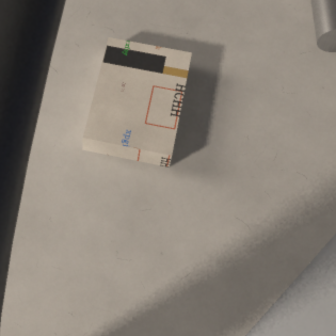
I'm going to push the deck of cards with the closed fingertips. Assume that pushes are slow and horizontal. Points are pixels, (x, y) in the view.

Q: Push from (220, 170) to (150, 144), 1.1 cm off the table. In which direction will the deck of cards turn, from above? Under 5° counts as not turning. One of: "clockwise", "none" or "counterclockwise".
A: clockwise
